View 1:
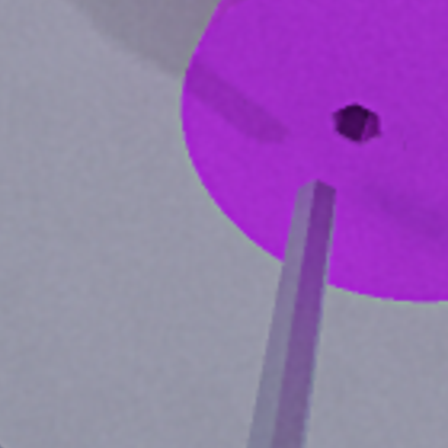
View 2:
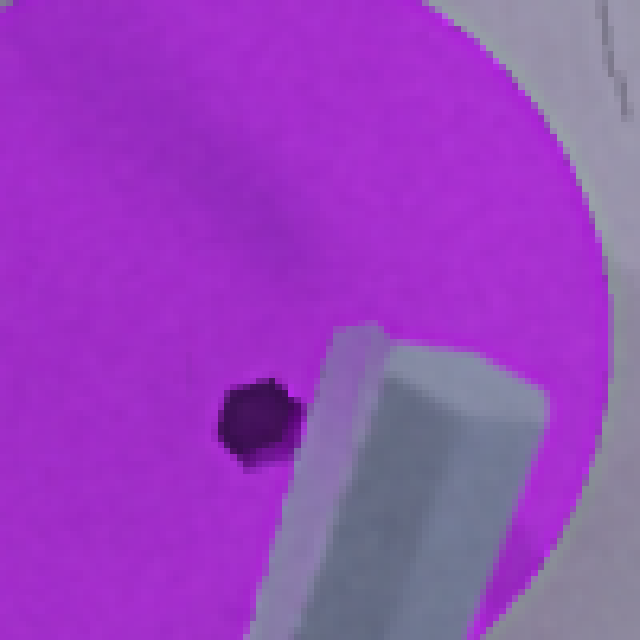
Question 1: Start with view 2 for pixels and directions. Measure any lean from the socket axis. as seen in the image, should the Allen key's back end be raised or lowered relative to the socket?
it should be raised.
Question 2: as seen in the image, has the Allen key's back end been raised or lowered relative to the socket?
it's been lowered.
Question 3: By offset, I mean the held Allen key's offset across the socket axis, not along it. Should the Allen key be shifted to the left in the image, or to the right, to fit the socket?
It should be shifted to the left.
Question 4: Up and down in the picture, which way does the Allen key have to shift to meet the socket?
Down
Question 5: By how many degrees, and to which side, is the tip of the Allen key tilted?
14° to the right
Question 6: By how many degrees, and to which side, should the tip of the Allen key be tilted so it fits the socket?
14° to the left
